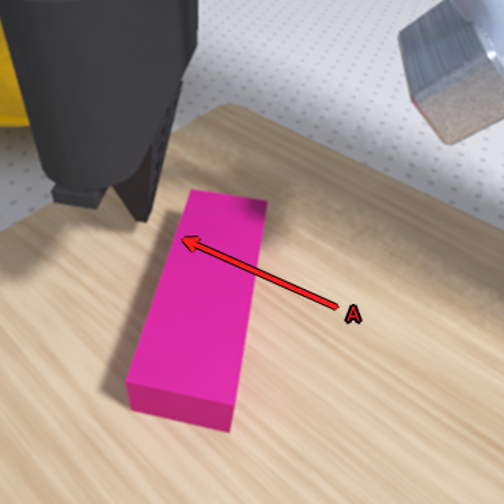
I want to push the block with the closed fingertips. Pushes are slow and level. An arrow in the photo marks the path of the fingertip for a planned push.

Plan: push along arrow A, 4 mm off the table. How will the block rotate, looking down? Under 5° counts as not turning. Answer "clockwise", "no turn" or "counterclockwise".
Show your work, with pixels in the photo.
The push goes from (335, 306) to (185, 240).
In the photo, it goes mostly left.
The center of mass is at (207, 293). Projected to the push's height, it's at (206, 304).
The push's line passes above the center of mass.
Pushing left, above the center of mass, turns it counterclockwise.
Answer: counterclockwise
